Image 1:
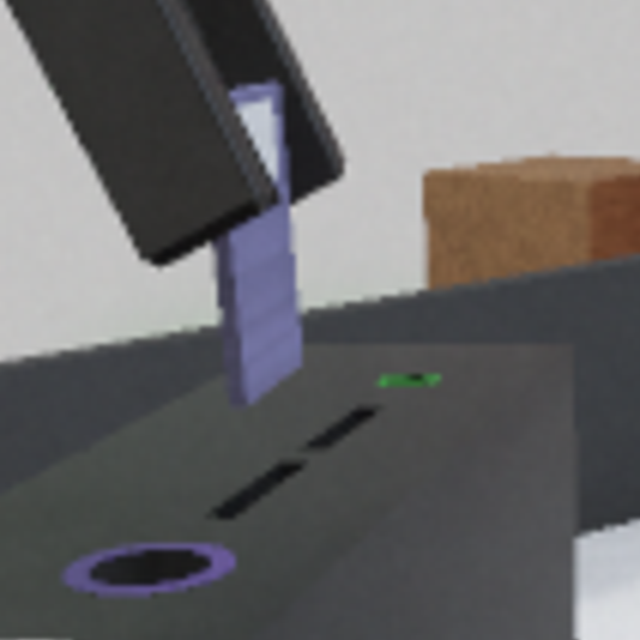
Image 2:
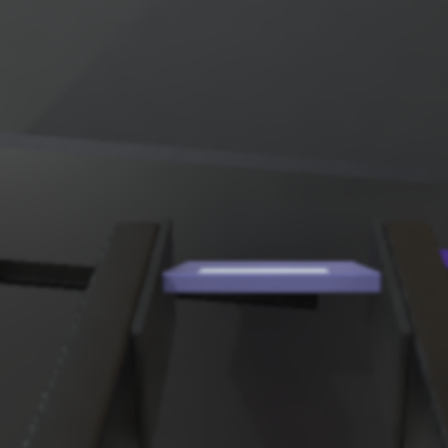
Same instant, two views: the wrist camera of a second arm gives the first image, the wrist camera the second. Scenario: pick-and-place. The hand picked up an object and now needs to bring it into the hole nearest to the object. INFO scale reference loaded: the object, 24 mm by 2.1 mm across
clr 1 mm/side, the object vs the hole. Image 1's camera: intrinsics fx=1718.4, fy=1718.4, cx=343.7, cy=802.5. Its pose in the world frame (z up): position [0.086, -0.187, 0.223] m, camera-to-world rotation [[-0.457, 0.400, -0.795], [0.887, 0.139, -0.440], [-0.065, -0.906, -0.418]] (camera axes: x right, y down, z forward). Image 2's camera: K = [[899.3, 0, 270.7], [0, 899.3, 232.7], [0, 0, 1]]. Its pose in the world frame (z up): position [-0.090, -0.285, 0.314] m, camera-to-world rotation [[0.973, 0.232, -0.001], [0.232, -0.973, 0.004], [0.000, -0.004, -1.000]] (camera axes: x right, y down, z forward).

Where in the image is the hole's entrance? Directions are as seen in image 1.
[258, 488]
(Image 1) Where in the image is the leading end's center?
[268, 385]
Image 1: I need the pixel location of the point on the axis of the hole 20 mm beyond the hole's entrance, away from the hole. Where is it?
[243, 322]
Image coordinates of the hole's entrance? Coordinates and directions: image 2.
[237, 291]
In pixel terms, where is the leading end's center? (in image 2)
[270, 269]
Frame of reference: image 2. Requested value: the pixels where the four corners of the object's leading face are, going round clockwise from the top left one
[187, 262], [352, 262], [352, 276], [187, 276]
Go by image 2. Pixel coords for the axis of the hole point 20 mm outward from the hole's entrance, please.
[232, 299]
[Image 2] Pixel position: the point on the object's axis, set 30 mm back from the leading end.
[271, 281]
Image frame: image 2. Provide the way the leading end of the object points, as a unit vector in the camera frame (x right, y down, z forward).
[-0.01, -0.01, 1.00]
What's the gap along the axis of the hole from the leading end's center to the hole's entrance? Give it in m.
0.0137 m
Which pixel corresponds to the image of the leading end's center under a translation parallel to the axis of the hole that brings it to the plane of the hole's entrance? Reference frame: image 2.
[270, 266]
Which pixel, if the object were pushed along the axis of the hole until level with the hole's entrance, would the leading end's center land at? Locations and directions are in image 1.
[277, 500]
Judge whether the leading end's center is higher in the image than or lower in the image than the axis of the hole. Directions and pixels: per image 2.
higher
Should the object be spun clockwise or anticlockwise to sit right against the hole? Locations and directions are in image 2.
clockwise
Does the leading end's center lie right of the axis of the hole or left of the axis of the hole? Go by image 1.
right
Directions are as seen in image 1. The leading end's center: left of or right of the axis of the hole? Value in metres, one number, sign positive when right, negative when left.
0.0022
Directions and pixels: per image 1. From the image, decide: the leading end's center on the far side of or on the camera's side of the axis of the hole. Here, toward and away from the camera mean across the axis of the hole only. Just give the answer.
camera's side
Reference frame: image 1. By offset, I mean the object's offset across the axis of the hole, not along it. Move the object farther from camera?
Yes
